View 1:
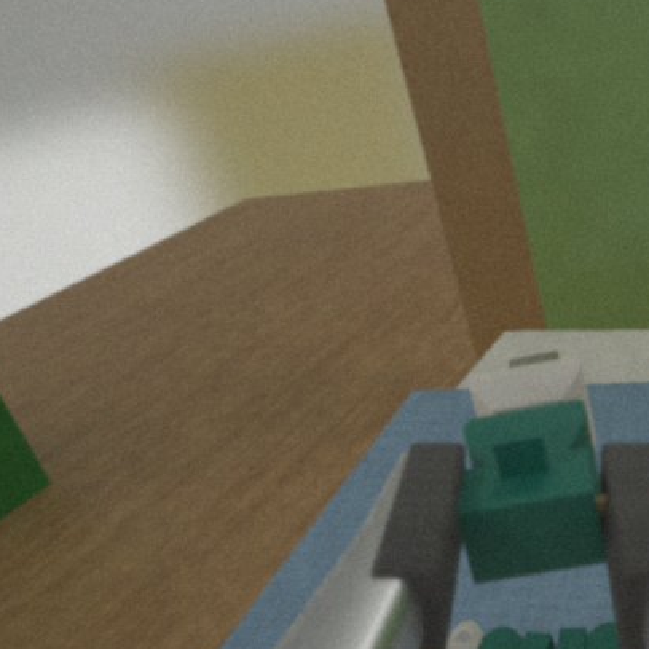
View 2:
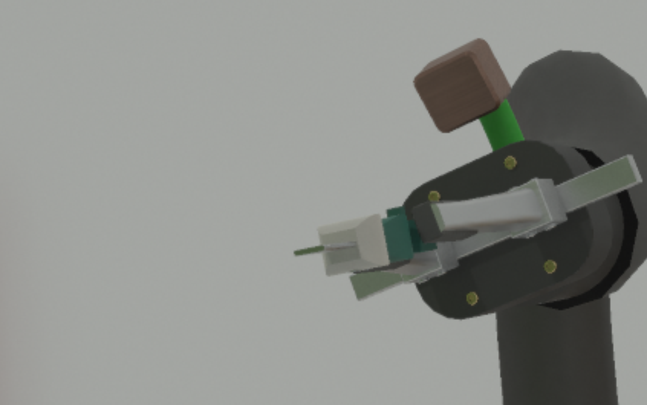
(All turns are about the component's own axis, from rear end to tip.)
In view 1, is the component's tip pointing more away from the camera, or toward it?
Away

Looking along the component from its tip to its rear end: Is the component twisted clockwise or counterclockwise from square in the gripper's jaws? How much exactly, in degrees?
Clockwise, 11.2 degrees
